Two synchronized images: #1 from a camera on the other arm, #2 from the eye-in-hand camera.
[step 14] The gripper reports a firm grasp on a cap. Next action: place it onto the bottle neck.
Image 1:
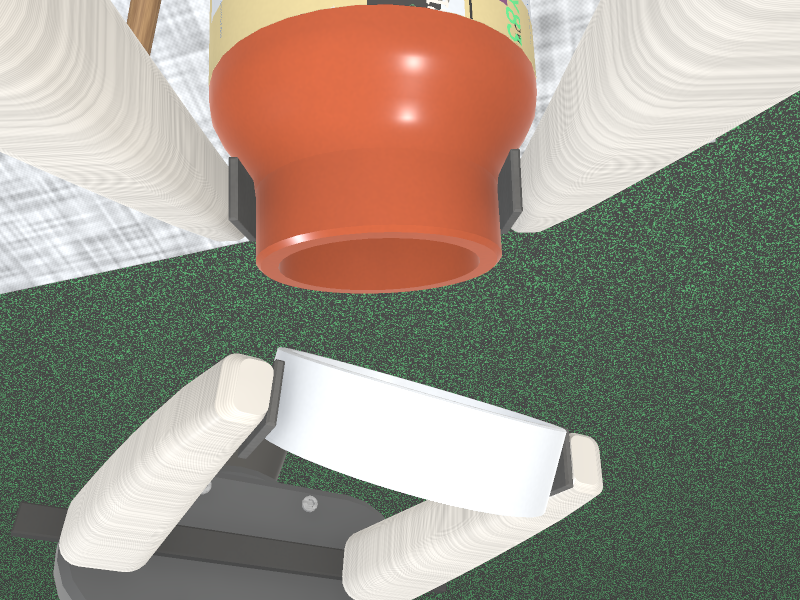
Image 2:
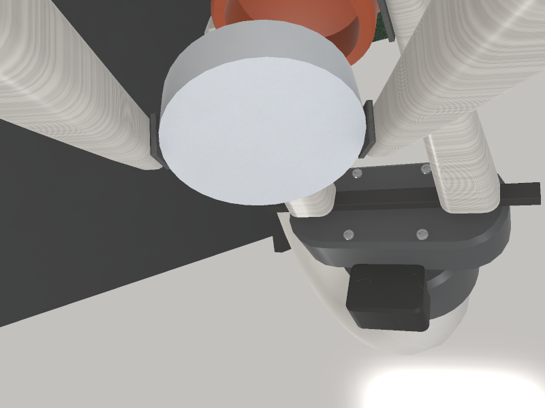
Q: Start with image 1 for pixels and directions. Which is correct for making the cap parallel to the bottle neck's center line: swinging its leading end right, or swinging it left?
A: Left

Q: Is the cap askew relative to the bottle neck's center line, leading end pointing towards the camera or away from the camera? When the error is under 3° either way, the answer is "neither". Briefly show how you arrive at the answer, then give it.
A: If it were straight, the cap would be seen about 85° from end-on
It's seen about 92° from end-on
Its tail end leans 92 - 85 = 7° away from the camera, so its leading end points towards the camera
Answer: Towards

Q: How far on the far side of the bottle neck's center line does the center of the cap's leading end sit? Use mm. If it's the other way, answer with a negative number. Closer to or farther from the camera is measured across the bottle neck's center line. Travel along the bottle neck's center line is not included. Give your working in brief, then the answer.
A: Image 1: leading end at (420, 387), bottle neck at (379, 267)
Image 2: leading end at (260, 106), bottle neck at (291, 28)
Let g be the gap along the axis, d the offset away from image 1's camera, and s the offset to the right in image 1
s ≈ 6.7 mm
In image 1 it looks 21.6 mm out along the axis: 0.97 g + 0.25 d - 0.01 s = 21.6
In image 2 it looks 21.3 mm out along the axis: 0.74 g - 0.58 d + 0.36 s = 21.3
Solving: g = 23.1 mm, d = -3.1 mm
Answer: -3.1

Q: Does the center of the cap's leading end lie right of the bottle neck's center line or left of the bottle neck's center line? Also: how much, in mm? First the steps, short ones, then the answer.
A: Leading end at (420, 387), bottle neck at (379, 267)
Gap along the axis ≈ 23.2 mm
Pushed straight on, it lands at (415, 261)
Its miss has a component of 35.7 px right
Scale that way ≈ 5.32 px/mm
Offset = 35.7 / 5.32 = 6.7 mm
Answer: Right, 6.7 mm
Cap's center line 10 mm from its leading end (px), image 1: (405, 441)
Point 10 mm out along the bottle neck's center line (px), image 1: (381, 319)
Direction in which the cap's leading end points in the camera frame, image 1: [0.28, -0.96, 0.07]
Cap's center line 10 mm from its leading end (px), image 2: (262, 131)
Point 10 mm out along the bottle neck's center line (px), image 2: (285, 56)
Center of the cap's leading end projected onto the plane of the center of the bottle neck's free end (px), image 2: (274, 40)

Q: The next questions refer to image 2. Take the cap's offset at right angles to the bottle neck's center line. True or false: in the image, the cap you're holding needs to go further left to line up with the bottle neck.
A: False

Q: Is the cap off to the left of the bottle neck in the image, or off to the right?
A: It's off to the left.
